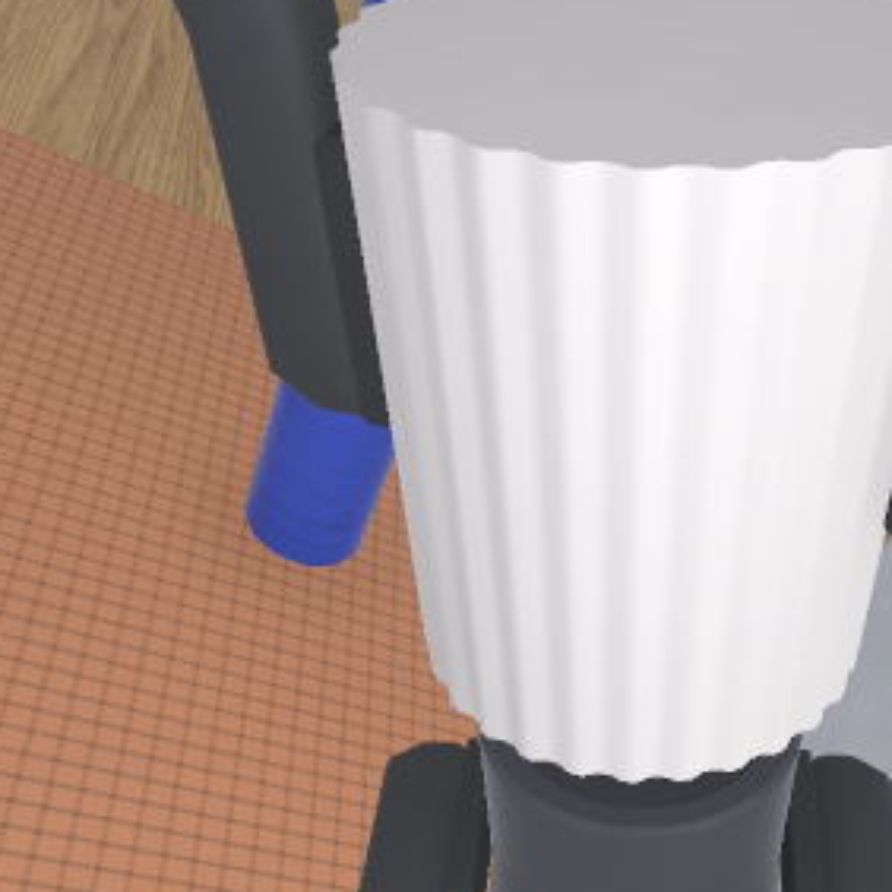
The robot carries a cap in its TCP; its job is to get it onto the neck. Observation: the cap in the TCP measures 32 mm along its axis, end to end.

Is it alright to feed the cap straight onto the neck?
Yes. It's lined up and straight, so push it straight on.

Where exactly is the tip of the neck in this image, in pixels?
[640, 705]

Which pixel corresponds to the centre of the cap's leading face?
[642, 620]

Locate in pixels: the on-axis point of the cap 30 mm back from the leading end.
[659, 83]

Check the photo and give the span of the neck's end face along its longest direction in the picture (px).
313 px

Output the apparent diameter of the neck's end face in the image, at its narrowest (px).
221 px

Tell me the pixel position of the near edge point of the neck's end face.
[636, 827]

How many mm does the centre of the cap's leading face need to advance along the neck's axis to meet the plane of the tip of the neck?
7.5 mm

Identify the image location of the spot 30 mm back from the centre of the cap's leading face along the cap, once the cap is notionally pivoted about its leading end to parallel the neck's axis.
[660, 82]

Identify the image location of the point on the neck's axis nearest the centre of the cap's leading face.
[643, 621]

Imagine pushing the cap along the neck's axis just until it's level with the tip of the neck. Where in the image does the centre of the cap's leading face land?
[639, 705]
